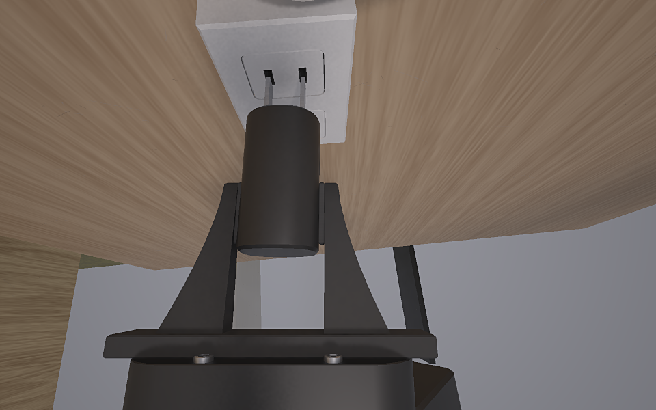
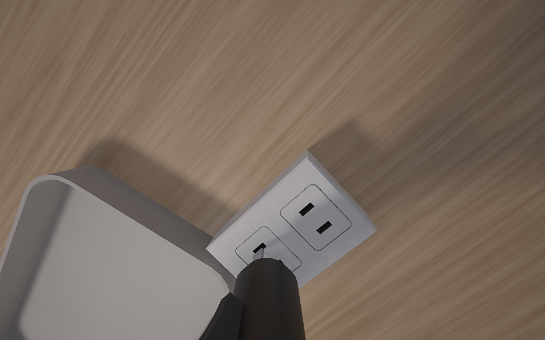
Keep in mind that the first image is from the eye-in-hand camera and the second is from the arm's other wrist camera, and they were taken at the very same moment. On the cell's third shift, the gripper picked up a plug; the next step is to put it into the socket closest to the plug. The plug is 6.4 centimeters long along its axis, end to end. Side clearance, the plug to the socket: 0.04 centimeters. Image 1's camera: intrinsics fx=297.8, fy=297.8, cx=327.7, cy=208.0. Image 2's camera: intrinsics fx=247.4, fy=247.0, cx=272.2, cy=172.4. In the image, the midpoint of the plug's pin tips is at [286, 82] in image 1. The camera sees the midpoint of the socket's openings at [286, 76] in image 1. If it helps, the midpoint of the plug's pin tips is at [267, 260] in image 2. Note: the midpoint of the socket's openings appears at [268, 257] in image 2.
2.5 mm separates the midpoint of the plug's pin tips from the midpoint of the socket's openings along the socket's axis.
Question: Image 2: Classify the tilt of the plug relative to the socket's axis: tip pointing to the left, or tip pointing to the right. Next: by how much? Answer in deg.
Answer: 7 degrees left
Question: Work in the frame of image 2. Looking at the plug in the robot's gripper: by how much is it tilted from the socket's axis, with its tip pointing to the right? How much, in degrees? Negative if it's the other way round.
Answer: -7
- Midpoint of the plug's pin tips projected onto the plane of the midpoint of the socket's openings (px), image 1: [286, 76]
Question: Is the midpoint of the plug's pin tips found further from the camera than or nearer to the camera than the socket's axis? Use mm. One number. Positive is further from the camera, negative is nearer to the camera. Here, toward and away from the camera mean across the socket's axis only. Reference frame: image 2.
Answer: 0.1
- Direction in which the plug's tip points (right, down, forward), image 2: [0.00, -0.24, 0.97]
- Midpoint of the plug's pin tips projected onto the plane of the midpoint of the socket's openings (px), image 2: [268, 257]
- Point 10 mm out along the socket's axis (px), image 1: [287, 98]
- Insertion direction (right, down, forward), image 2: [0.11, -0.22, 0.97]
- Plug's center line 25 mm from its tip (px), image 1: [283, 142]
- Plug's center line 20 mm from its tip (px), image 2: [266, 287]
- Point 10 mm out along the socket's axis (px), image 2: [265, 268]
